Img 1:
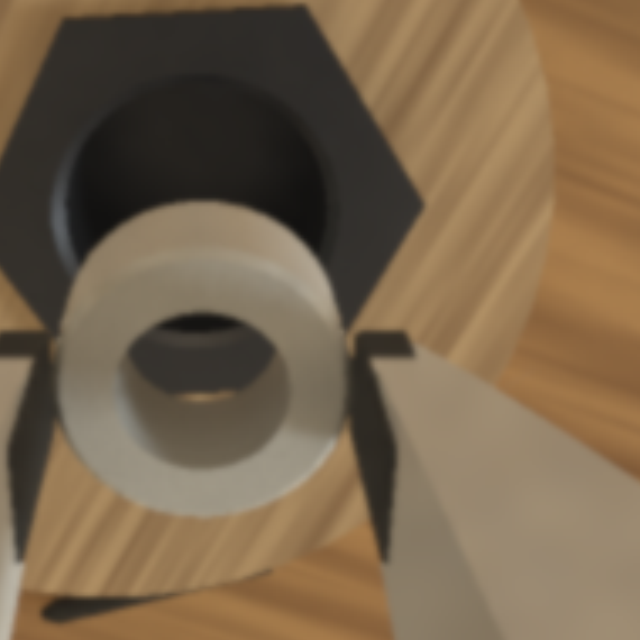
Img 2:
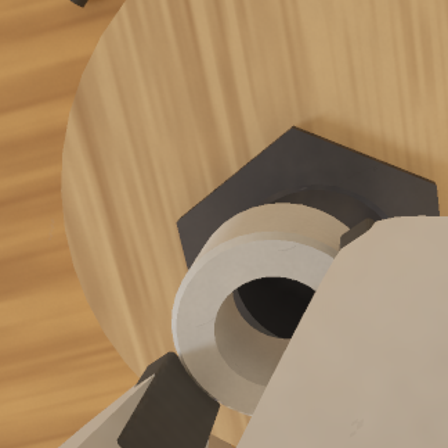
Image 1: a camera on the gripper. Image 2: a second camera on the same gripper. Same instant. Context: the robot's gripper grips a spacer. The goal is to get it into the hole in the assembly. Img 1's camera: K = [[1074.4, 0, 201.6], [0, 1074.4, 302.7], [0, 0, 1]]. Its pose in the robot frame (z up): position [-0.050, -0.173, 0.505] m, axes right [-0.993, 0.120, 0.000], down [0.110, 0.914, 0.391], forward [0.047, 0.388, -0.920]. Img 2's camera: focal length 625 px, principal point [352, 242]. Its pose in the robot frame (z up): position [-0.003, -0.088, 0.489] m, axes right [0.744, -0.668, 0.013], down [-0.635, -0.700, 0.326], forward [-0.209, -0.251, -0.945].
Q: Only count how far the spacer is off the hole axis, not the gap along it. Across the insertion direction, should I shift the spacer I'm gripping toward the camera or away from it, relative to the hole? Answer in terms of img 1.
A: I should shift it toward the camera.

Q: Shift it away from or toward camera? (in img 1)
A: Toward

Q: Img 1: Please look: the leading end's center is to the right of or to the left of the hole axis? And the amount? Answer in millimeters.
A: right, 0.8 mm

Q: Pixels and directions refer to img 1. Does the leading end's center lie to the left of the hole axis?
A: no
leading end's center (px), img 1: [201, 331]
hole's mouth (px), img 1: [196, 217]
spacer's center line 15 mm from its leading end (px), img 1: [202, 384]
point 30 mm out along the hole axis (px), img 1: [194, 297]
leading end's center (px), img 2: [285, 291]
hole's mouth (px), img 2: [317, 274]
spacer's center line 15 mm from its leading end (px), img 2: [277, 327]
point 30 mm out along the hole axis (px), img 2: [311, 335]
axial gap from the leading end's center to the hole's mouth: 23.0 mm
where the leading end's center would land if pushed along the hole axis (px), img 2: [294, 250]
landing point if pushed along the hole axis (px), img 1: [201, 266]

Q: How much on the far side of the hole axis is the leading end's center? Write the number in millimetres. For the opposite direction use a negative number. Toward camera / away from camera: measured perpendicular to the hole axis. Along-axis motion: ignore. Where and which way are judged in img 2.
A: -4.9
